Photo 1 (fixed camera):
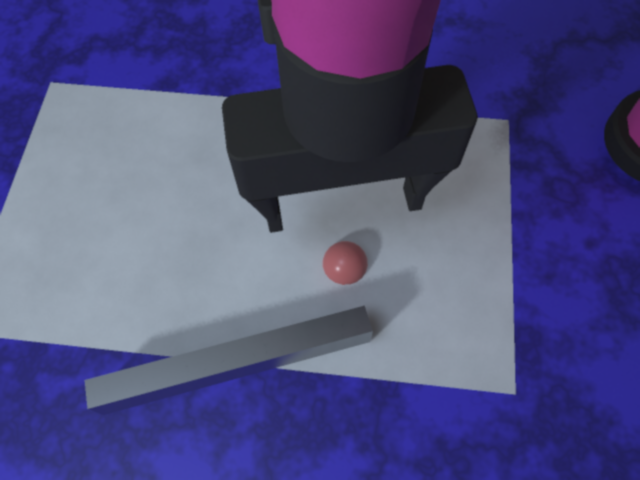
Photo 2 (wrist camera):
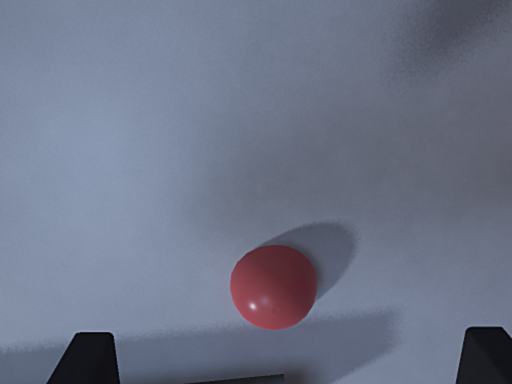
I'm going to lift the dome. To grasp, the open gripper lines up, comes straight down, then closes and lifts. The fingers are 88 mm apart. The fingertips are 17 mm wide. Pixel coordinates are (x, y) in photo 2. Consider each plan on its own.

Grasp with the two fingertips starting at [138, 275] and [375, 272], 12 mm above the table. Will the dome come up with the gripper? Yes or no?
No

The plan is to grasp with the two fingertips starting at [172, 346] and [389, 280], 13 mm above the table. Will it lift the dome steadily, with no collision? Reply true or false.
false

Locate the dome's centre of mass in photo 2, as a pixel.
[274, 293]
